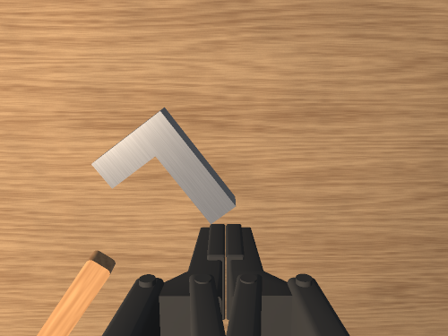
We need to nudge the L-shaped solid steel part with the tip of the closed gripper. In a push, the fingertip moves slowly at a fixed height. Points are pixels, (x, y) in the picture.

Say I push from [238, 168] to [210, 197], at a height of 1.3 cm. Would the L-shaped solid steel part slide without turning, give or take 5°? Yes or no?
No
